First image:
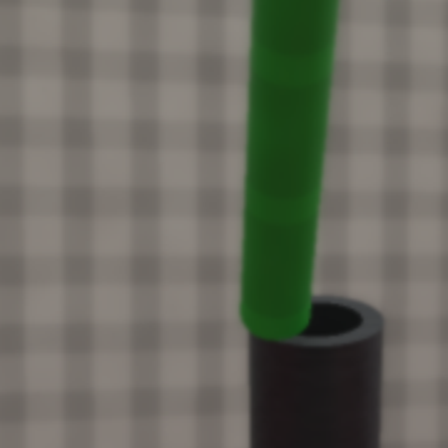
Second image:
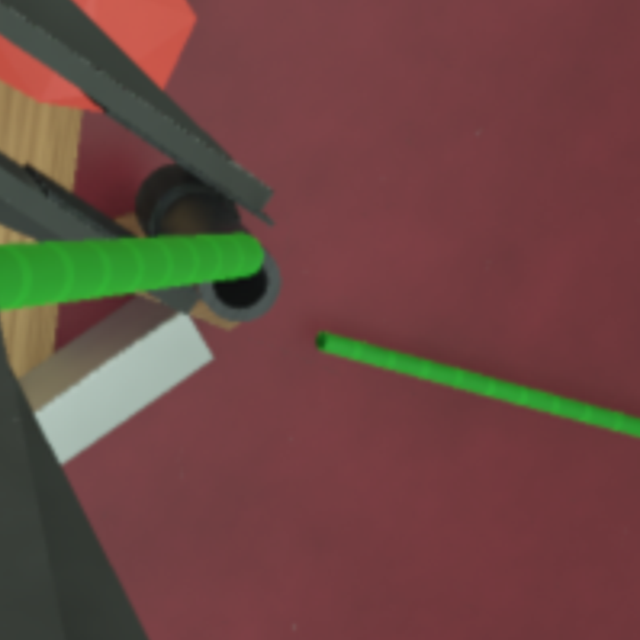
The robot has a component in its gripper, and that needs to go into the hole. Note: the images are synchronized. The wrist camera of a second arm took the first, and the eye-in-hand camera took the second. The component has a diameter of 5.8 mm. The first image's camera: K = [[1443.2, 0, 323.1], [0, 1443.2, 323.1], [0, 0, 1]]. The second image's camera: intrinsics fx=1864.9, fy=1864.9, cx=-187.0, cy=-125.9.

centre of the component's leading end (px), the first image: (274,313)
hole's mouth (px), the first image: (316,319)
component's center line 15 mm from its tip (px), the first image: (283,178)
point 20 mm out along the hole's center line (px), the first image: (318,81)
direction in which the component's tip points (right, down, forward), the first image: [-0.07, 0.66, 0.75]
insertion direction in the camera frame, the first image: [-0.01, 0.93, 0.38]
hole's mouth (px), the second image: (239,281)
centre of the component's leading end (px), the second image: (242,254)
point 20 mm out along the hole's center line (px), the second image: (273,323)
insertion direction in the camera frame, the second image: [0.01, -0.05, 1.00]
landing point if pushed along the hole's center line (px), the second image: (239,252)
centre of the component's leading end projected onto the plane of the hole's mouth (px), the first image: (274,329)
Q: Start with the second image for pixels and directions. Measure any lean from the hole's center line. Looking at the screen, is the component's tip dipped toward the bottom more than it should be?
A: Yes
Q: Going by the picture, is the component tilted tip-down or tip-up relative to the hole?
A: tip-down
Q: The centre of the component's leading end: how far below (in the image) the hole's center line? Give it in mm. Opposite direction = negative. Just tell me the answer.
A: -4
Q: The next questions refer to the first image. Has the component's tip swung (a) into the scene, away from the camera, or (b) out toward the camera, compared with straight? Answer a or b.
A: a
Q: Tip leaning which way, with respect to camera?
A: Away from the camera.
